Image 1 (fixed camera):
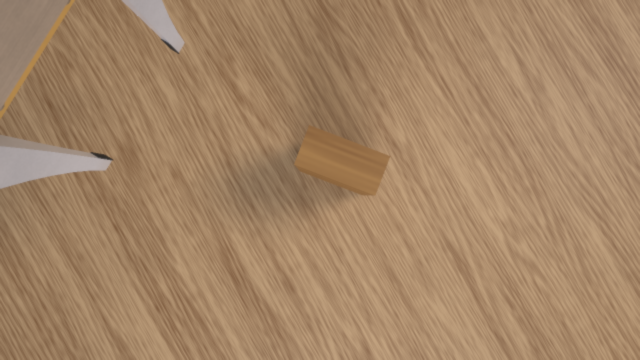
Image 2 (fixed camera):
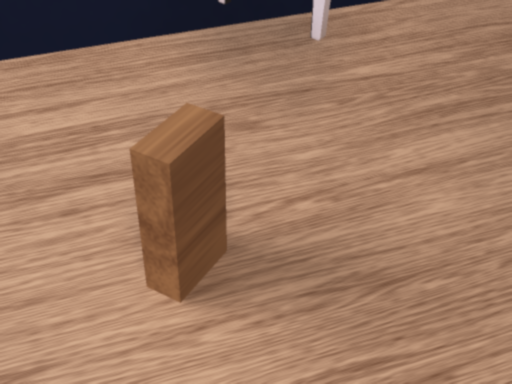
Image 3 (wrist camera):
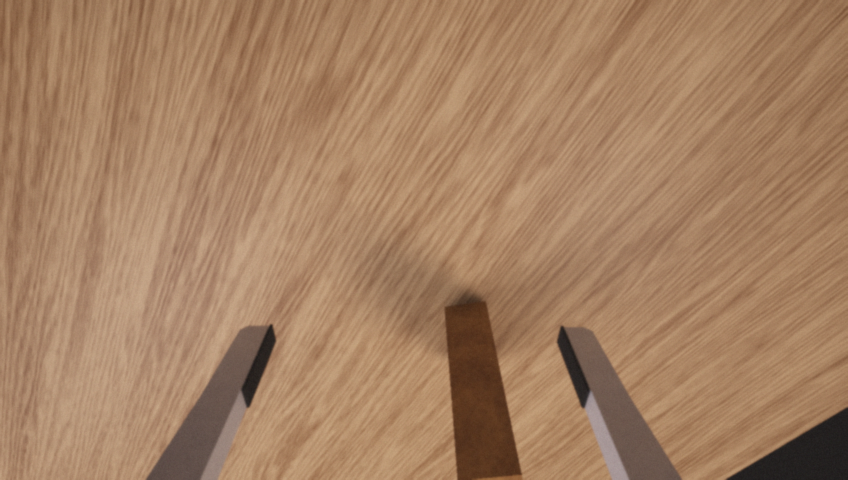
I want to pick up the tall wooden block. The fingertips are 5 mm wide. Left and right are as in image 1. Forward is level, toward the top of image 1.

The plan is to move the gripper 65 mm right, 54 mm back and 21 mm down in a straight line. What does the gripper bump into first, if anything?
The tall wooden block
